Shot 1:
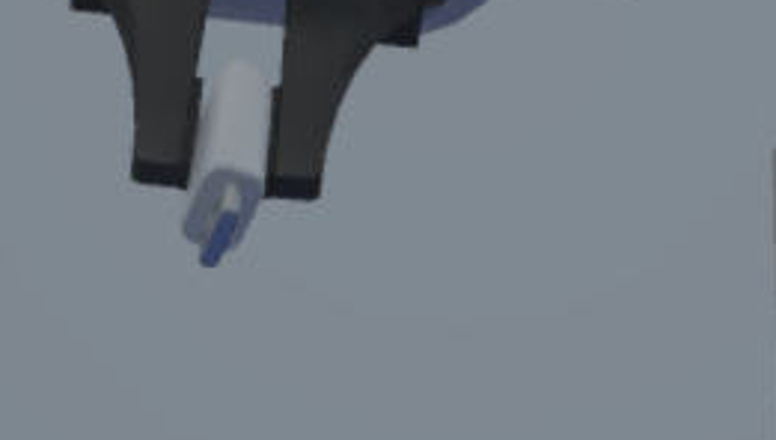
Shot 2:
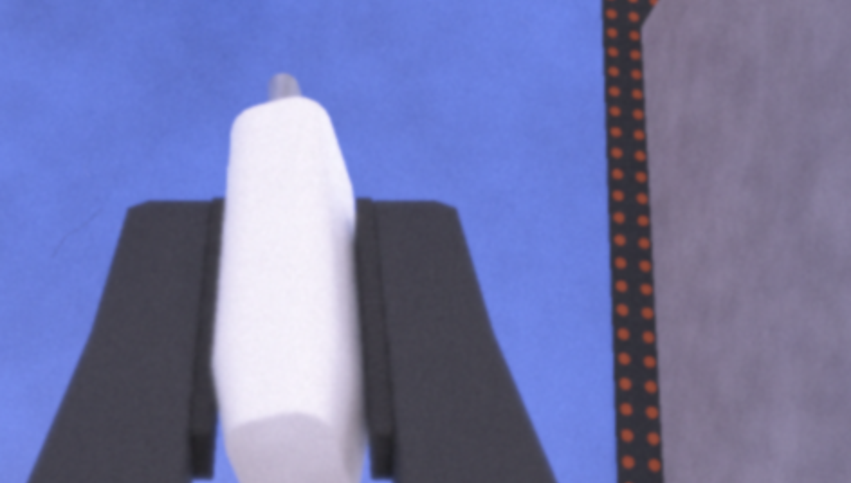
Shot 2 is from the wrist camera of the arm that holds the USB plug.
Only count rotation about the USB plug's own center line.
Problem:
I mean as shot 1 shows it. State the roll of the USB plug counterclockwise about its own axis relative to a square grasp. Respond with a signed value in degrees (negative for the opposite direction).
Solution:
-16.6

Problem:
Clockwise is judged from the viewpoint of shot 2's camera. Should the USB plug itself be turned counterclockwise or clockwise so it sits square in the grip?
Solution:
clockwise

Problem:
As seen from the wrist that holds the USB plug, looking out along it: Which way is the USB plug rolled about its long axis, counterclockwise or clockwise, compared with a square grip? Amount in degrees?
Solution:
counterclockwise, 16.6°
